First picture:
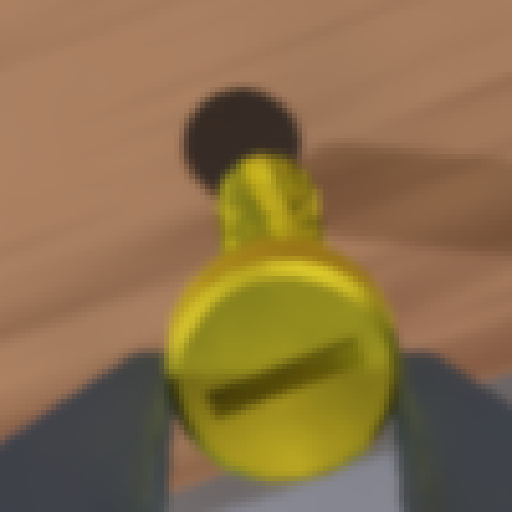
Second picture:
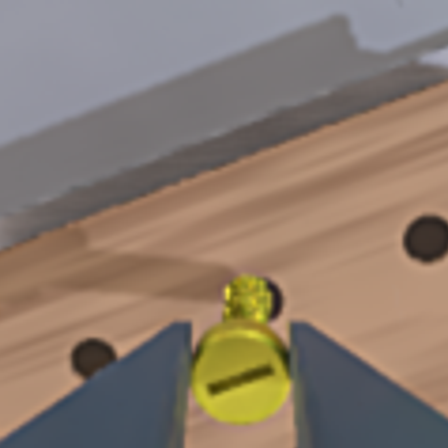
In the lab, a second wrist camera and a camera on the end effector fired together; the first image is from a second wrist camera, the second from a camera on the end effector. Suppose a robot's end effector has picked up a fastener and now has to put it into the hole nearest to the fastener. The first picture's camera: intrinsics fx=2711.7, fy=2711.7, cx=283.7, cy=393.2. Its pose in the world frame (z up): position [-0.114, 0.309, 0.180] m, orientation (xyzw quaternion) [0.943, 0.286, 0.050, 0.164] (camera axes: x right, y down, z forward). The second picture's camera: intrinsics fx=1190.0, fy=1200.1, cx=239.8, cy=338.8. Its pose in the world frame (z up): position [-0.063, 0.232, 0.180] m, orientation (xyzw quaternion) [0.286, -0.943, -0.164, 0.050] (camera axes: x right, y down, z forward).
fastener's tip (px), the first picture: (267, 201)
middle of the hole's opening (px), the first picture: (241, 146)
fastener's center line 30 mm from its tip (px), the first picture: (284, 371)
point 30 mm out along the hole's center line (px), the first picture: (232, 299)
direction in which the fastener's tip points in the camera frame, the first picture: [-0.03, -0.34, 0.94]
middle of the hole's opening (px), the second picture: (258, 302)
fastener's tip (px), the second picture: (247, 295)
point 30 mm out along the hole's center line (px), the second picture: (262, 383)
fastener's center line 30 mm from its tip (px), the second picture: (240, 376)
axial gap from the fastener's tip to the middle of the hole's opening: 4.0 mm
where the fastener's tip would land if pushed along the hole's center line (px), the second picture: (247, 286)
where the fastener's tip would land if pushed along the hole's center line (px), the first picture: (268, 183)
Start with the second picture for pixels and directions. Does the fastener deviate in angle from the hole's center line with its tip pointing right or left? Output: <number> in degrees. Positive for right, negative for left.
1.9
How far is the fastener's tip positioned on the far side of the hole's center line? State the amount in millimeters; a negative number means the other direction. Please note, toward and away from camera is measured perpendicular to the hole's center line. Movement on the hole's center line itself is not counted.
-2.3
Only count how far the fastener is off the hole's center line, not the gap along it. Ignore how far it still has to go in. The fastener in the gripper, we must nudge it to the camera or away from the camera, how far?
Away from the camera, 2.3 mm.
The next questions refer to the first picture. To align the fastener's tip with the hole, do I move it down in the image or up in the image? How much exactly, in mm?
up, 2.3 mm
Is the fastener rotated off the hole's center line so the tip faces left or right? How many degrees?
left, 1.9 degrees
